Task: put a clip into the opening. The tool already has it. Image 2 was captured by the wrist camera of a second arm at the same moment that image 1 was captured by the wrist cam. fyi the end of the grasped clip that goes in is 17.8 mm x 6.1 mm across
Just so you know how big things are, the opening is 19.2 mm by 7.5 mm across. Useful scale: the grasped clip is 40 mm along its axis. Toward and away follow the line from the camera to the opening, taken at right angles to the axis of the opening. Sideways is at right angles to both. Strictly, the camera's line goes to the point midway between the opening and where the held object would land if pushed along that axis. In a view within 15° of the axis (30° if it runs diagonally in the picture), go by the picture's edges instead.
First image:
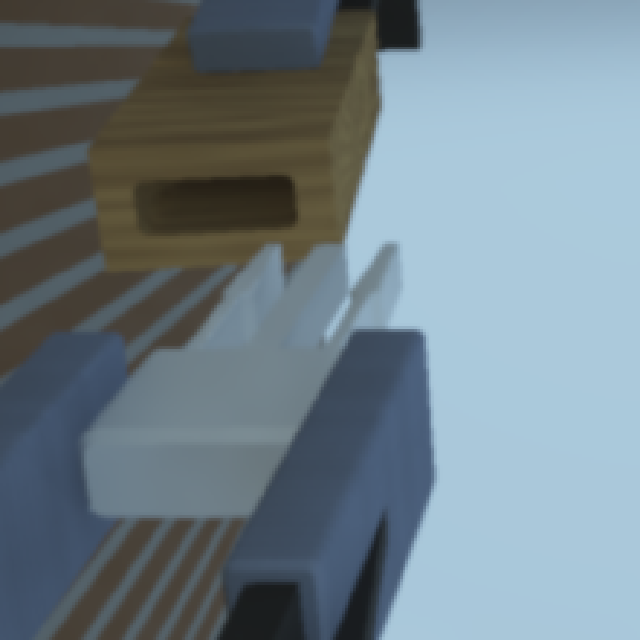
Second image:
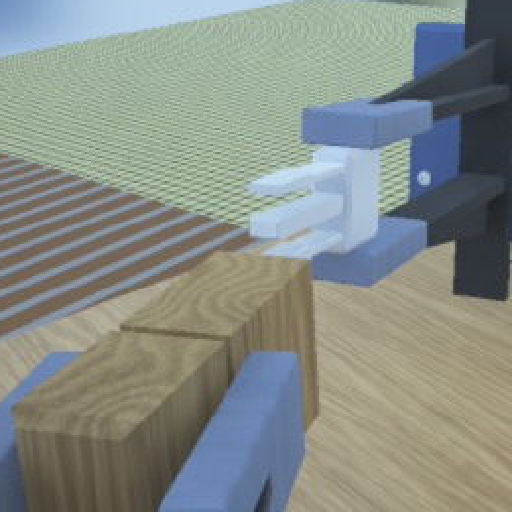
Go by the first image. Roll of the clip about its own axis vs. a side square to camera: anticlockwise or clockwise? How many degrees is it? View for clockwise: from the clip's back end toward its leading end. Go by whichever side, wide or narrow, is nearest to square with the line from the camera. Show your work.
Across its leading end, its midline runs from (267, 267) to (400, 266)
Square to the camera, that would run from (275, 232) to (391, 300)
So it's rolled about 34° anticlockwise
=> Anticlockwise, 34°
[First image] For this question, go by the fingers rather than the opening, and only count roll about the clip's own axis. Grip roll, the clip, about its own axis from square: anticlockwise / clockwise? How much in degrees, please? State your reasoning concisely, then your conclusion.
Across its leading end, its midline runs from (267, 267) to (400, 266)
Square in the fingers, that would run from (267, 267) to (400, 266)
So it's rolled about 0°
=> 0°
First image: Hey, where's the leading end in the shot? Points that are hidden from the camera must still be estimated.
(334, 266)
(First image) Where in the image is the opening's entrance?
(216, 205)
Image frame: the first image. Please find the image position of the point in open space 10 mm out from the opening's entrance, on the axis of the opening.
(196, 247)
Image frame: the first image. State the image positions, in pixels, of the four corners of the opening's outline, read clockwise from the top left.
(131, 182), (293, 173), (299, 228), (139, 237)
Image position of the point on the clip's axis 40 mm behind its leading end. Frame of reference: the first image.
(198, 478)
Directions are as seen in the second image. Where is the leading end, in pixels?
(262, 229)
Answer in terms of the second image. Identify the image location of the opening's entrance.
(269, 332)
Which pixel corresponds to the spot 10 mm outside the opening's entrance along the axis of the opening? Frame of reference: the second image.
(294, 306)
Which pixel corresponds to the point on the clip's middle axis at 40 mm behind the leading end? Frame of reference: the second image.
(361, 188)
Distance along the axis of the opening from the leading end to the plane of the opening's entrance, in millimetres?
8.6 mm
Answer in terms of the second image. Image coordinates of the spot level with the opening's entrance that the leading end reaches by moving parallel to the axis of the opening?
(238, 248)
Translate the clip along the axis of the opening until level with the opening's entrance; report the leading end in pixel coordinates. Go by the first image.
(344, 230)
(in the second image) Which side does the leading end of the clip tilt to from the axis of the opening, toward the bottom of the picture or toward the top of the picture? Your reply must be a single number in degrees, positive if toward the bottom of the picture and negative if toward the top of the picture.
-9
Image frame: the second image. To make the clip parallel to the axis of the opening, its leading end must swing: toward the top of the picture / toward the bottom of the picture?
Down
